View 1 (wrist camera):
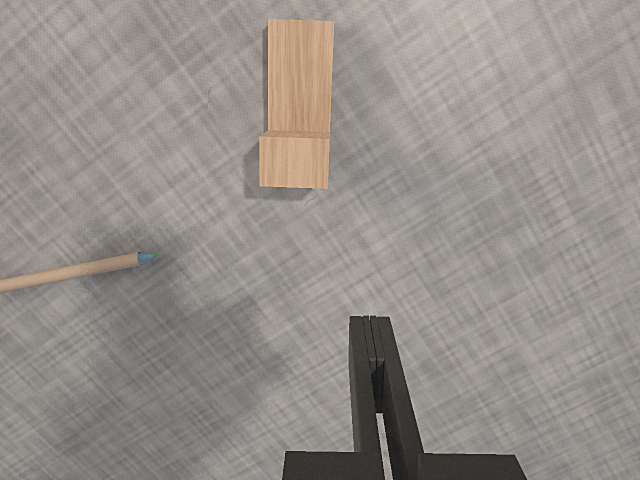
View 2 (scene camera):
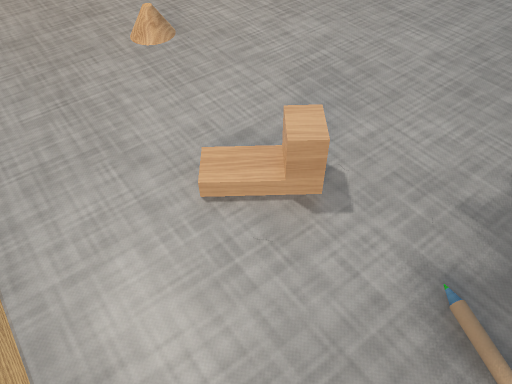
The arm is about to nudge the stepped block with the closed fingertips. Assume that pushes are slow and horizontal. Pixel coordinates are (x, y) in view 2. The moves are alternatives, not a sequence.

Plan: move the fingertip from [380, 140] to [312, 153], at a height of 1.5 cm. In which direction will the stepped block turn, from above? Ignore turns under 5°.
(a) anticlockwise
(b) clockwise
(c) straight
c

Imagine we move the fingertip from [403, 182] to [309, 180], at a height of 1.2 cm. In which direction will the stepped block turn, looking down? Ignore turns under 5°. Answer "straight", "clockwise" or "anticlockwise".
clockwise

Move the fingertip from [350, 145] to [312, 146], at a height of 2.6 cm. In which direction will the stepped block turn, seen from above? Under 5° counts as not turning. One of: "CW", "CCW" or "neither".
neither

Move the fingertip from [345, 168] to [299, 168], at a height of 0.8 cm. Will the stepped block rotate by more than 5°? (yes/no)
no

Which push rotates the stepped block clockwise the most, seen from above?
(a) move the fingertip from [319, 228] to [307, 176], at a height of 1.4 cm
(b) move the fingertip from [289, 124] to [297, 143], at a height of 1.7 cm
(b)

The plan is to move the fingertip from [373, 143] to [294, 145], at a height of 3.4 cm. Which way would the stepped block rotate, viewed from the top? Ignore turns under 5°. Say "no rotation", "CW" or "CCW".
CW
